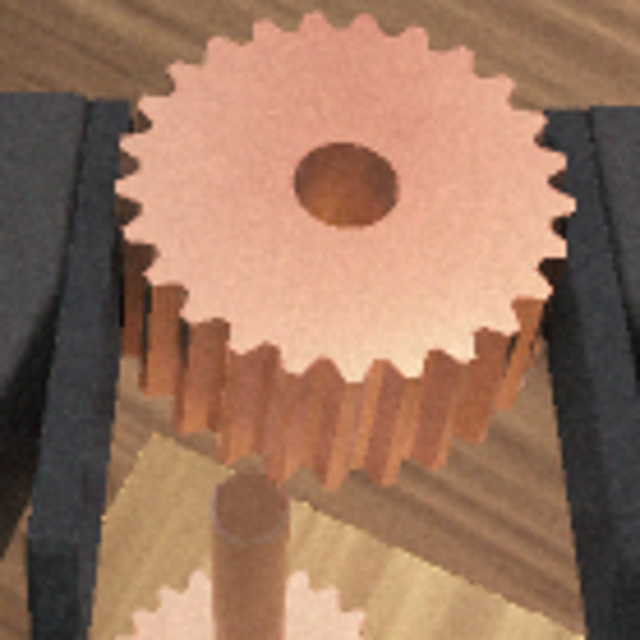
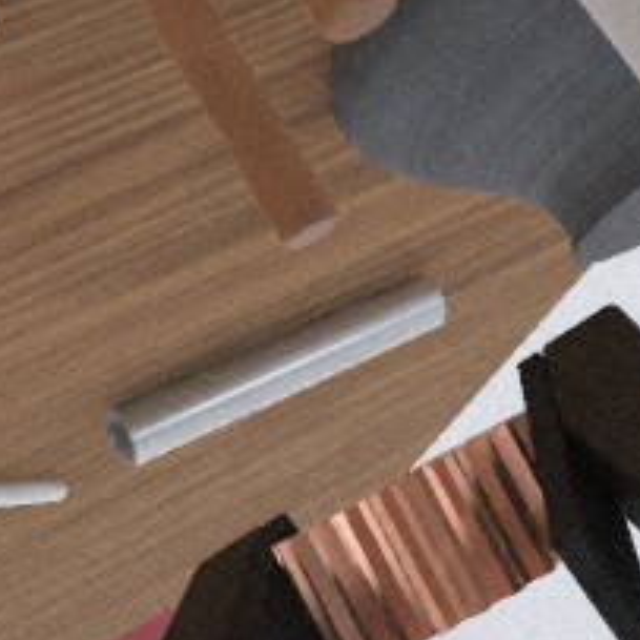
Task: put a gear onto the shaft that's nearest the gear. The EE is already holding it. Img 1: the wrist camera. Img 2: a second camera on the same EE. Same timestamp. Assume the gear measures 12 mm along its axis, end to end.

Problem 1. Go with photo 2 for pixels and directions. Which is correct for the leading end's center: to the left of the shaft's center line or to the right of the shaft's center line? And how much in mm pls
left, 3.4 mm
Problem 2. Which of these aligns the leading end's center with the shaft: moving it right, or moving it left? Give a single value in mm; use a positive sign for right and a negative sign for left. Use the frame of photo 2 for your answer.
3.4
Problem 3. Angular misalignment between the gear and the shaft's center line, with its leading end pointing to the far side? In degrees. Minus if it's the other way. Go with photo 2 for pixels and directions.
-7
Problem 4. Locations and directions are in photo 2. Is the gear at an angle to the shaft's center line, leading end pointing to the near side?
yes
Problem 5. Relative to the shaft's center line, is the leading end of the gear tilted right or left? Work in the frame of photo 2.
right
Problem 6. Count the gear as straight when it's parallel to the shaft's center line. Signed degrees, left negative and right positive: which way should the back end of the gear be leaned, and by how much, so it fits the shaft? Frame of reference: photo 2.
+2°
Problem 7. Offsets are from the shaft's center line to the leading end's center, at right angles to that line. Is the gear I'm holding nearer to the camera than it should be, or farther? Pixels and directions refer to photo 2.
It's farther than it should be.
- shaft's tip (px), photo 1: (249, 505)
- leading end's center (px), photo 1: (325, 300)
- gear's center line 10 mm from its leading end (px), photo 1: (343, 201)
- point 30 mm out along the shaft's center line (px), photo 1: (250, 296)
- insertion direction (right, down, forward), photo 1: [0.00, 0.53, 0.85]
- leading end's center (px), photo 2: (407, 473)
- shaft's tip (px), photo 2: (313, 233)
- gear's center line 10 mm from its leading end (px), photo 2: (464, 580)
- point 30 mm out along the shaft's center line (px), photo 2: (497, 545)
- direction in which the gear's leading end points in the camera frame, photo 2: [-0.47, -0.87, 0.12]
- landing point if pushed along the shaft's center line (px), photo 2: (287, 268)
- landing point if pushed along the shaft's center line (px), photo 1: (316, 443)
